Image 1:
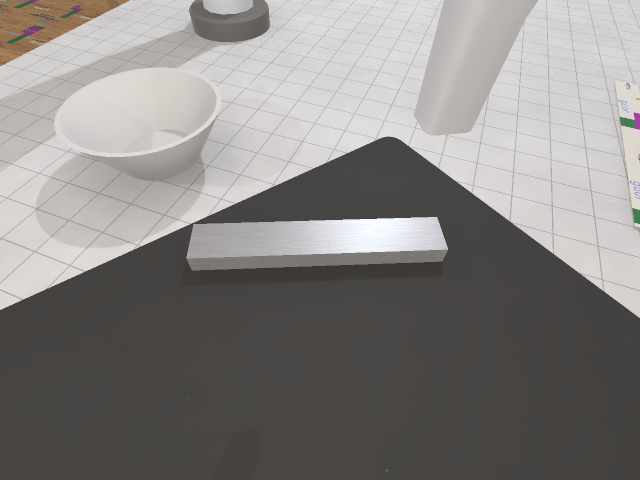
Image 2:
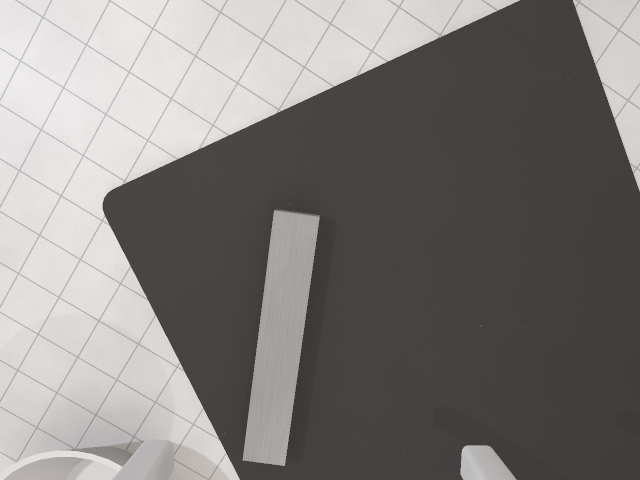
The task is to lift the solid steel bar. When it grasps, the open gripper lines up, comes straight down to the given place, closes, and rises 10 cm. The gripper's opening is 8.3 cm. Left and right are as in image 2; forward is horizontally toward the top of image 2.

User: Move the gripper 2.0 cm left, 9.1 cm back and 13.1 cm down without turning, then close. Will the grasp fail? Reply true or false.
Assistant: true

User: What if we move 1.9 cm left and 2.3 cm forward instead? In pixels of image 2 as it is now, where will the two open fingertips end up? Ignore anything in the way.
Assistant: (104, 380) and (398, 385)

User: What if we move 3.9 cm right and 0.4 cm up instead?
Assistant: (309, 466) and (607, 471)
